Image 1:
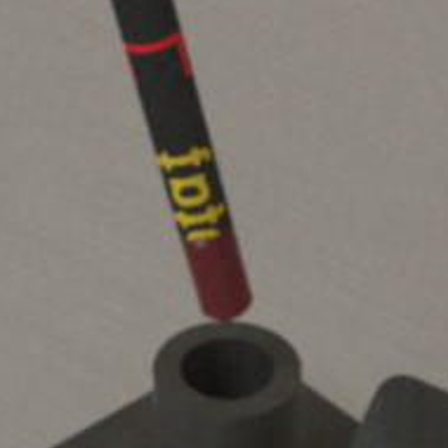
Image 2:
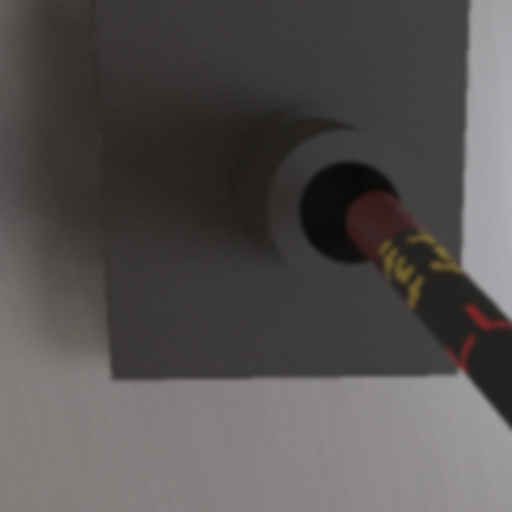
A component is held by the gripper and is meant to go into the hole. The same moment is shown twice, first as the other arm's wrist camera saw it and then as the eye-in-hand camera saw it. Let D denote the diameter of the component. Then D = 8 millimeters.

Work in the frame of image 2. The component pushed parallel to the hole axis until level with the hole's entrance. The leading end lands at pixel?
(356, 207)
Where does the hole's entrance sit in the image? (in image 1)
(227, 368)
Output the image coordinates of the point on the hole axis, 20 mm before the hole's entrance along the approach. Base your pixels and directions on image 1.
(228, 264)
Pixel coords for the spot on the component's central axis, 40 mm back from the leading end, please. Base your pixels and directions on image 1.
(160, 66)
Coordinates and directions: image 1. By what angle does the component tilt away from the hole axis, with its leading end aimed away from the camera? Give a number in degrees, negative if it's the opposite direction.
-4.6
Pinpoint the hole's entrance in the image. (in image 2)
(351, 213)
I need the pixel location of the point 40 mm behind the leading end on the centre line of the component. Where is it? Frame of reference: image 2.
(481, 339)
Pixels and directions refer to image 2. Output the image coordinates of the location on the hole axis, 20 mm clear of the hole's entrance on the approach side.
(379, 232)
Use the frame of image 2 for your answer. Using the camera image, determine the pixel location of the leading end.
(373, 218)
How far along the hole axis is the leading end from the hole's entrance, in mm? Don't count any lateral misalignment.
12.6 mm
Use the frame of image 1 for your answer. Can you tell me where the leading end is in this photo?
(228, 309)
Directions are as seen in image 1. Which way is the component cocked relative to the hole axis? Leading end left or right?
right
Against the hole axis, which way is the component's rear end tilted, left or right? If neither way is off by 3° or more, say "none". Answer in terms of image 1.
left
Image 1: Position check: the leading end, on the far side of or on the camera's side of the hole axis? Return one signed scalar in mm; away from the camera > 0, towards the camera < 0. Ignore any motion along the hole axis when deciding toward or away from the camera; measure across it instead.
-1.1
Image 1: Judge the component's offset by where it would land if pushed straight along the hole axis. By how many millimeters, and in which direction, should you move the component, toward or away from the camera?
1.1 mm away from the camera
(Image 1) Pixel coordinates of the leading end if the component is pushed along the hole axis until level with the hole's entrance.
(228, 373)
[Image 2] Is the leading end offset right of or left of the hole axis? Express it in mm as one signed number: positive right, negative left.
0.8
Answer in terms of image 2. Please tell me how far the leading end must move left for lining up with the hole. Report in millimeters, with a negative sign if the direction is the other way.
0.8
